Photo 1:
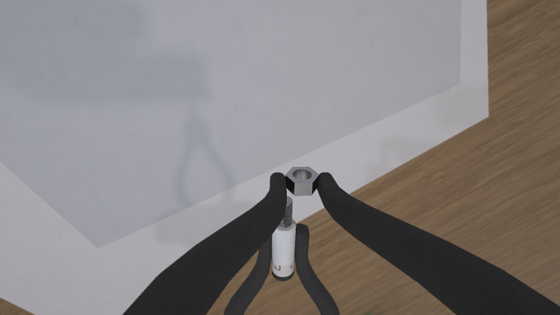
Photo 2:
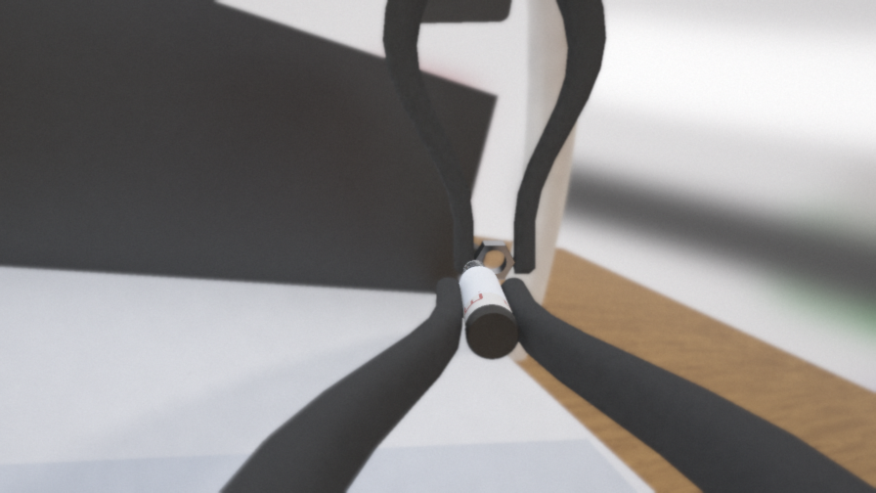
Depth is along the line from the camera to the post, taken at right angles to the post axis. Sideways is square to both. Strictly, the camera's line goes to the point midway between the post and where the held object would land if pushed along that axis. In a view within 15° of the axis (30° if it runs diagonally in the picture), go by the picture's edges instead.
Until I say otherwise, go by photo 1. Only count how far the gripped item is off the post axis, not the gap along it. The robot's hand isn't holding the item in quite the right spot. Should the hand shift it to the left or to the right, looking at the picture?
It should shift it to the left.
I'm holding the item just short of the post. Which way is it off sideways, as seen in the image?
Right.
